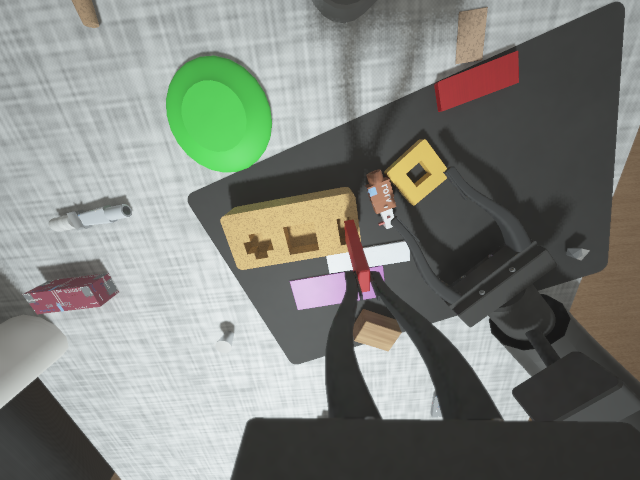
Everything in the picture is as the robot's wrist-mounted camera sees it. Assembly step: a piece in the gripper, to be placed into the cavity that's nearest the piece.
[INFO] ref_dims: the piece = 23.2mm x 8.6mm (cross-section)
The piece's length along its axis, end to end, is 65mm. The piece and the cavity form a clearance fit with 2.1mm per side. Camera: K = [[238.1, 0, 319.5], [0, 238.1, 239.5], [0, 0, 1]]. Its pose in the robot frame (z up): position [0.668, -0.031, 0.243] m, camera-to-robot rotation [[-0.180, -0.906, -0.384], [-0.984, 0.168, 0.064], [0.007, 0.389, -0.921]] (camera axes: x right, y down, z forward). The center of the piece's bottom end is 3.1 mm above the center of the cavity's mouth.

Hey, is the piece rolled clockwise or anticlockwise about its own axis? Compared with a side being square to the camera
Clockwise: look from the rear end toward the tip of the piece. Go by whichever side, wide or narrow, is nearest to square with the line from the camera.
Clockwise
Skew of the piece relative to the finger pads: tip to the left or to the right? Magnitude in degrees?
5 degrees left
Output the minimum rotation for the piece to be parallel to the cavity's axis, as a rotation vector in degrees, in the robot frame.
[-1, 16, 0]
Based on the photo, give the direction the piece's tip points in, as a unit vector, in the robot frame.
[0.27, 0.02, -0.96]
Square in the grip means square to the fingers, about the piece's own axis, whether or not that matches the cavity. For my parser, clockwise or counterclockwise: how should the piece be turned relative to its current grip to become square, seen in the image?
clockwise
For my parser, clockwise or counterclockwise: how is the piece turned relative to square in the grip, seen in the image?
counterclockwise
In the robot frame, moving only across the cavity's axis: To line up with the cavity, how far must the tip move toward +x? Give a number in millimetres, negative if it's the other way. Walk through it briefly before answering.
Move to the right ≈ -4.0 mm, along [0.15, -0.99, 0.00]
Move further from the camera ≈ 1.5 mm, along [-0.99, -0.15, 0.00]
x: -4.0 × 0.15 + 1.5 × -0.99 = -2.1 mm
So: -2.1
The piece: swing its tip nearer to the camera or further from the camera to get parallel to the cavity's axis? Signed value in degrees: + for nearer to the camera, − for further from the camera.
-16
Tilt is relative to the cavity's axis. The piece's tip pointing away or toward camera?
toward
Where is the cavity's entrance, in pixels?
(345, 231)
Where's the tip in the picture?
(349, 229)
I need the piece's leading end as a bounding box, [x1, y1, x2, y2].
[344, 219, 353, 239]
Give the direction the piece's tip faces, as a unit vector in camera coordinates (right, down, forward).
[-0.07, -0.62, 0.78]
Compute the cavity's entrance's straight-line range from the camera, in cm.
22.7 cm
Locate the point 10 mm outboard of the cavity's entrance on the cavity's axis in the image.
(346, 235)
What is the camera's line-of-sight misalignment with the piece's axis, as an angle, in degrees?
37
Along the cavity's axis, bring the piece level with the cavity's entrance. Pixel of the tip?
(348, 228)
